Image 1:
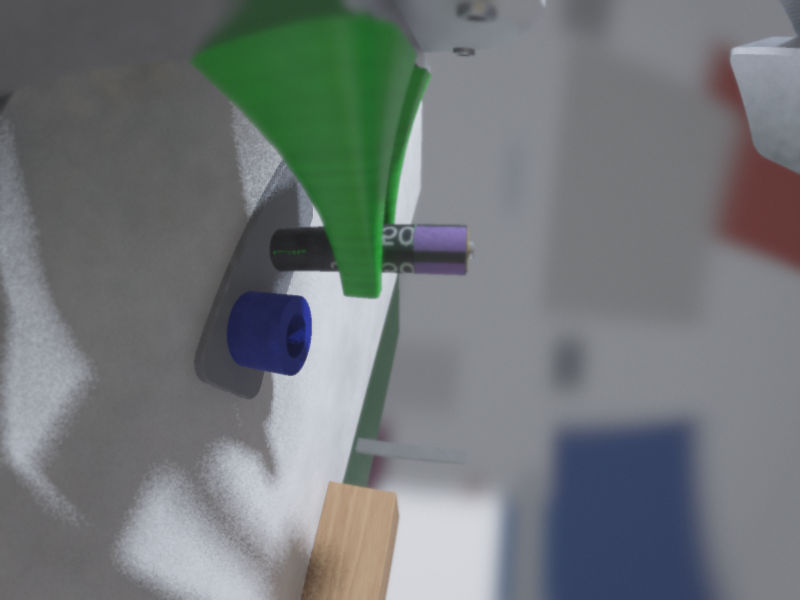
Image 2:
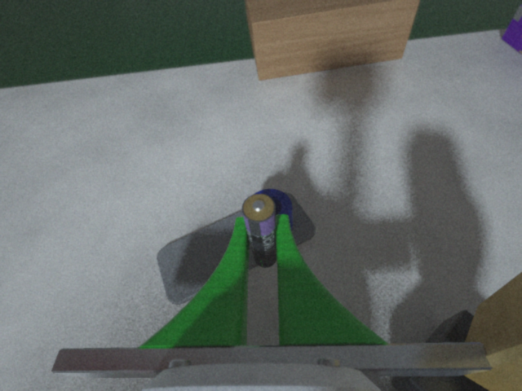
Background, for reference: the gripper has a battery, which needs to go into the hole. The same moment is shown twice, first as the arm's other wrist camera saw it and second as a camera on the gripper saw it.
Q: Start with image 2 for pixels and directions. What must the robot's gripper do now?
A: Swing the battery's back end 5° away from the camera, pivoting on its tip. Move the battery 5.5 mm right and 26.5 mm away from the camera. Then slide it straight in.
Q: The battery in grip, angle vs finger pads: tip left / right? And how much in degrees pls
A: left, 2°
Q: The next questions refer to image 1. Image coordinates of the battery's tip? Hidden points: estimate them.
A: (280, 249)
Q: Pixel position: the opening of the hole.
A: (296, 335)
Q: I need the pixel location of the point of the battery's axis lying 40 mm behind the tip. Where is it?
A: (448, 249)
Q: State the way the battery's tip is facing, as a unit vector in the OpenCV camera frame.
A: [-0.98, -0.04, 0.20]
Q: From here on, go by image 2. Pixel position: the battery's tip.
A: (265, 256)
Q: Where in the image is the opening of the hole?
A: (268, 207)
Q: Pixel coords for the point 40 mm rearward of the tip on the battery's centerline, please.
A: (259, 213)
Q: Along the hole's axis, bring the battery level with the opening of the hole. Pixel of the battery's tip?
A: (265, 257)
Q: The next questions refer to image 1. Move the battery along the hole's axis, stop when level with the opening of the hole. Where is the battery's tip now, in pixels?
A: (278, 249)
